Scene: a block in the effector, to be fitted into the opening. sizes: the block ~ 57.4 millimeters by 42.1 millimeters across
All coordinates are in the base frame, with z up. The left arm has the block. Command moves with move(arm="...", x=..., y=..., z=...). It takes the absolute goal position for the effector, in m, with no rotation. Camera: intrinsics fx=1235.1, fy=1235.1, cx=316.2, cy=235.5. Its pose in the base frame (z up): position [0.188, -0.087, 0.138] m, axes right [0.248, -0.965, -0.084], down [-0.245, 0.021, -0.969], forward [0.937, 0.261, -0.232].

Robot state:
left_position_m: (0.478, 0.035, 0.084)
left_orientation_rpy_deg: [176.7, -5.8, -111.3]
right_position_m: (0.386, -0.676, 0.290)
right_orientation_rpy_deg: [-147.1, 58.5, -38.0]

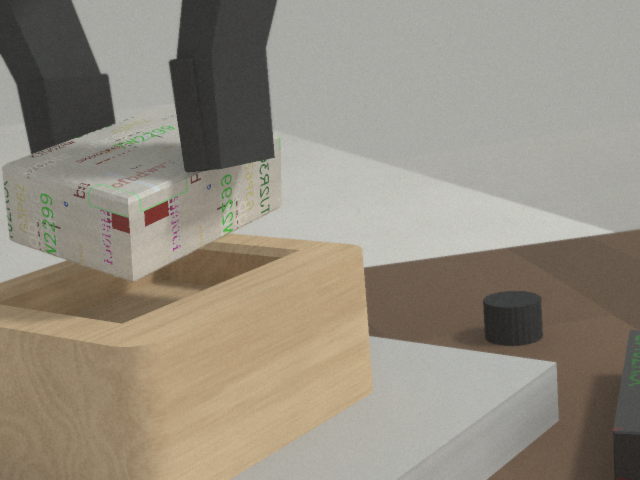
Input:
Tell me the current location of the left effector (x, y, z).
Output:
(0.478, 0.035, 0.084)
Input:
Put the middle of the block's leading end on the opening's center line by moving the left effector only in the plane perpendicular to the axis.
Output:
move(arm="left", x=0.477, y=0.038, z=0.084)
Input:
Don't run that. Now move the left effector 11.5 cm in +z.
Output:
move(arm="left", x=0.478, y=0.035, z=0.199)
